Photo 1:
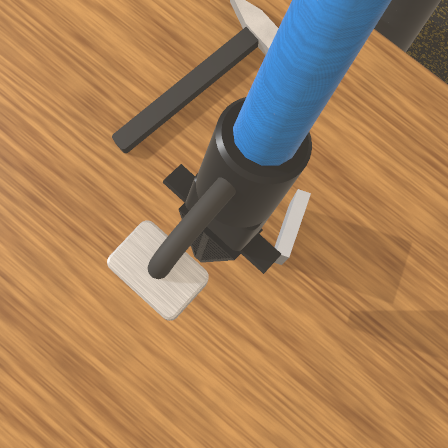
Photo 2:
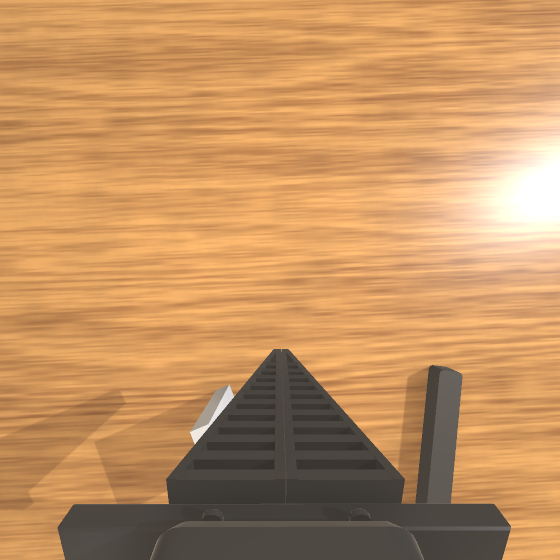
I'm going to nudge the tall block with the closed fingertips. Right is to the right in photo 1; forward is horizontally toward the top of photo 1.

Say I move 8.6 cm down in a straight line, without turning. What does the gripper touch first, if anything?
Nothing
